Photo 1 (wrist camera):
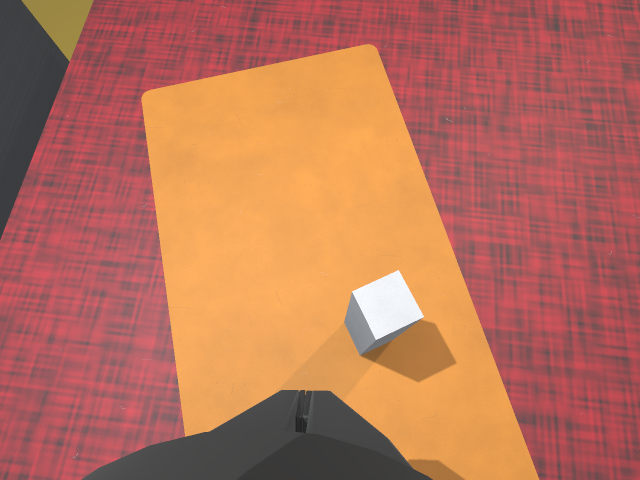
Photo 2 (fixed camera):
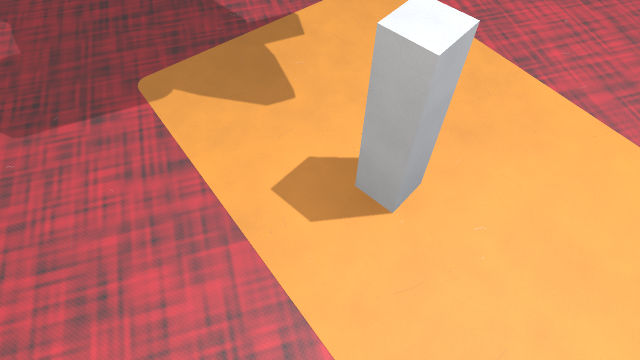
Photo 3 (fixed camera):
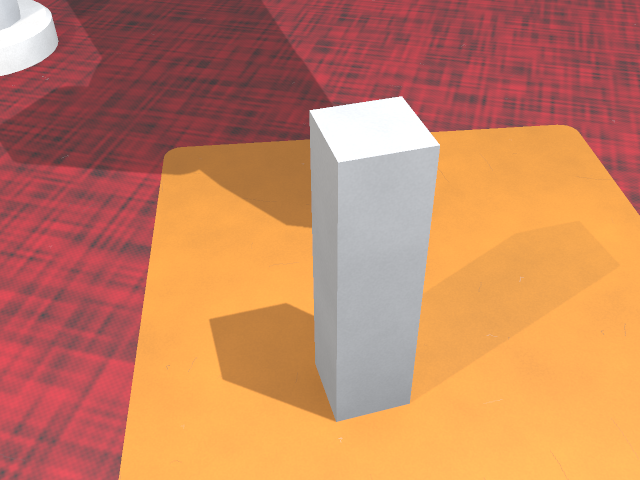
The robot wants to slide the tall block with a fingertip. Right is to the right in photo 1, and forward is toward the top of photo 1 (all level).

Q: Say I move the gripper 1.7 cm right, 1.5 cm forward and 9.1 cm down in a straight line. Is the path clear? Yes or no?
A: Yes
